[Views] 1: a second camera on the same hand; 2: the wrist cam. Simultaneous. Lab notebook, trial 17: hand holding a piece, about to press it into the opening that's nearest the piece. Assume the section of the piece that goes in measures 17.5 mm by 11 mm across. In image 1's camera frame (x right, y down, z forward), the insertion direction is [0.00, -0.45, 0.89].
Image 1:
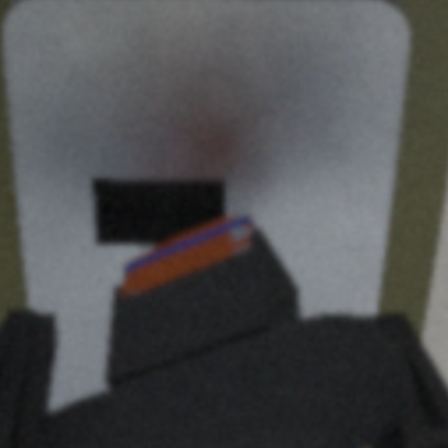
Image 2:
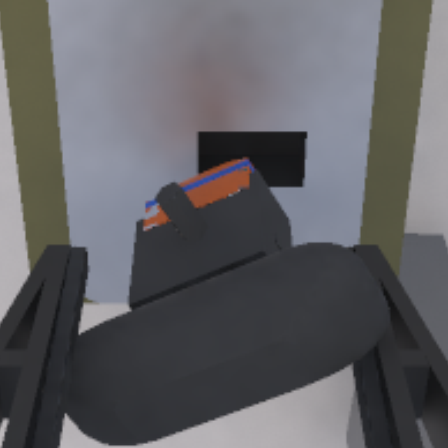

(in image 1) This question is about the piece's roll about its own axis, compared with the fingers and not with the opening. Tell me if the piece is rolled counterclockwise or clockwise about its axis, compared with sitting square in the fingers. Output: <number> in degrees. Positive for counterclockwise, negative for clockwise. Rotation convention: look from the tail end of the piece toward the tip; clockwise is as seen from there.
28

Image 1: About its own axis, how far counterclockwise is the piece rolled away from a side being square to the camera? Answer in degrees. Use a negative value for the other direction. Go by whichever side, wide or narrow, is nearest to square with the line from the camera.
28

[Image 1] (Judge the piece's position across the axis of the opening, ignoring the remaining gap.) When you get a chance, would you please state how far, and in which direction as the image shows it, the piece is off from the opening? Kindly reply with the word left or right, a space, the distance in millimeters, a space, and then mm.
right 6.3 mm

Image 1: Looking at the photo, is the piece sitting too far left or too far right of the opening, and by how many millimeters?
Too far right, 6.3 mm

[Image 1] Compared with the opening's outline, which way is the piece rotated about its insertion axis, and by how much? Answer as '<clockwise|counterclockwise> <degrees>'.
counterclockwise 28

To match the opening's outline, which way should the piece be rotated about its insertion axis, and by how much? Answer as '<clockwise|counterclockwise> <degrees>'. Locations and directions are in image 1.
clockwise 28
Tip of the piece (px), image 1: (206, 242)
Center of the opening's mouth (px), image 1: (159, 213)
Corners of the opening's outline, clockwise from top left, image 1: (91, 178), (226, 180), (224, 247), (95, 245)
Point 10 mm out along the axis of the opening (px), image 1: (156, 261)
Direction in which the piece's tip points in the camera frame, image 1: [0.00, -0.45, 0.89]
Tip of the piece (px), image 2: (213, 182)
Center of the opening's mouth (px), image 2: (251, 159)
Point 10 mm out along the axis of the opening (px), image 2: (253, 199)
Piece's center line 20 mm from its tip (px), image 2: (213, 274)
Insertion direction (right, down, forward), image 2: [0.00, -0.45, 0.89]
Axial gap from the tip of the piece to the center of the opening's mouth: 5.9 mm
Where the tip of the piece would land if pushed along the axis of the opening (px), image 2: (213, 159)
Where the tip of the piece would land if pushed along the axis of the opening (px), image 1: (206, 214)

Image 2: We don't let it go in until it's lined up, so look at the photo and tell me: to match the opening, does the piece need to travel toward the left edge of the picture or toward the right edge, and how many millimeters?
Toward the right edge, 6.3 mm

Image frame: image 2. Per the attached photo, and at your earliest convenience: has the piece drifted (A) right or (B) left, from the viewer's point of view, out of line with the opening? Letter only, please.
B
